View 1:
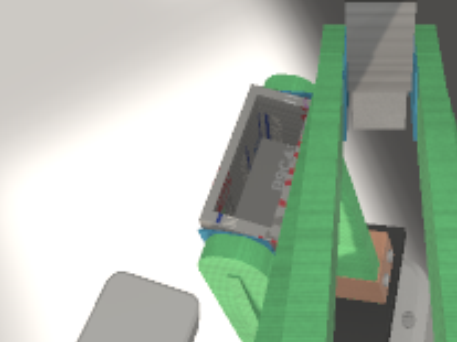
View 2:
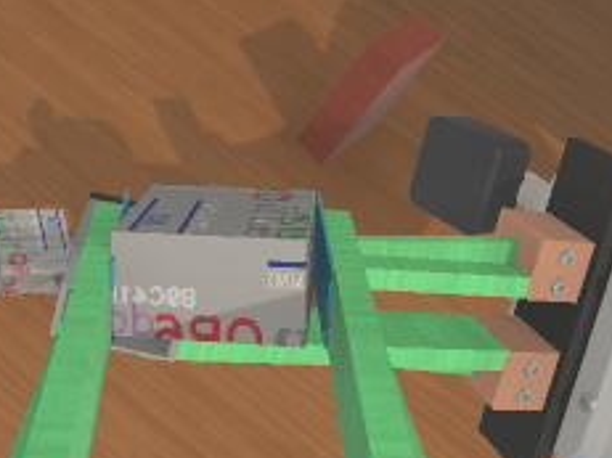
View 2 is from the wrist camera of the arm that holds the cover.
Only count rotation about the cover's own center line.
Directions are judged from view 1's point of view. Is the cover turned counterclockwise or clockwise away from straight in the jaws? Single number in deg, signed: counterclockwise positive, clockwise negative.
-2
